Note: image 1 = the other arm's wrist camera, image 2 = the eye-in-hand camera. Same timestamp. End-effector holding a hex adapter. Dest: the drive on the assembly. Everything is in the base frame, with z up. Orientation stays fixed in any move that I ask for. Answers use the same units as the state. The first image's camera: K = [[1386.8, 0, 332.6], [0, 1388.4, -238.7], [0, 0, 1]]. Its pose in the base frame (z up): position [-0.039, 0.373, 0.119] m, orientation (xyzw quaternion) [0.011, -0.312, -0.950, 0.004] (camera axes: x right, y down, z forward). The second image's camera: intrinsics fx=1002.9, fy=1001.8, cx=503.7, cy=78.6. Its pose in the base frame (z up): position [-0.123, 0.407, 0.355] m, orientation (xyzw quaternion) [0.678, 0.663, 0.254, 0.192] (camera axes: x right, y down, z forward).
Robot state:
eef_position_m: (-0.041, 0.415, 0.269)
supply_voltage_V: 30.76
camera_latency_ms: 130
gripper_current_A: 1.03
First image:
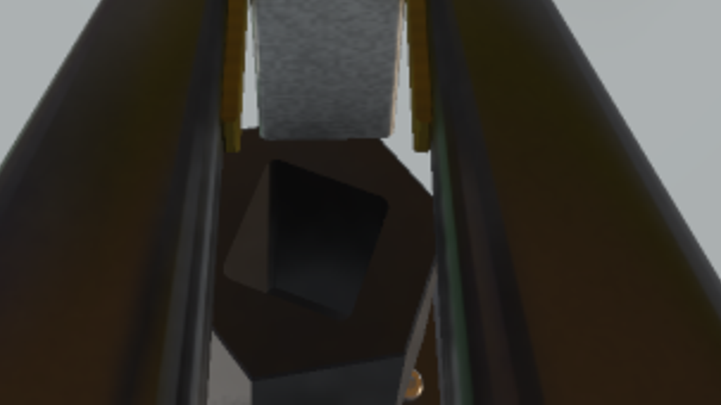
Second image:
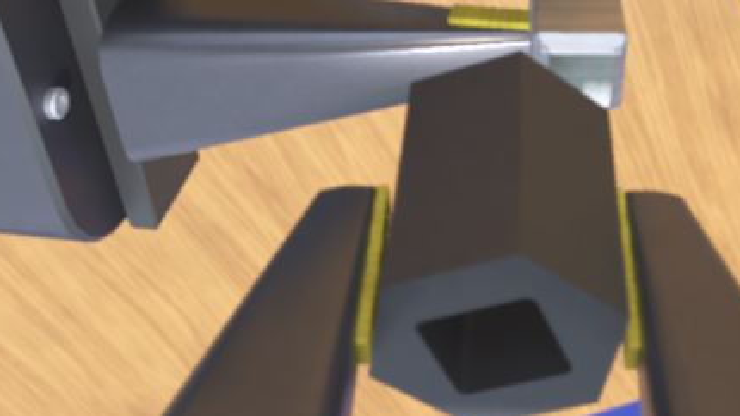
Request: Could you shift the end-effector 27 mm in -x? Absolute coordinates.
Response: (-0.068, 0.415, 0.269)
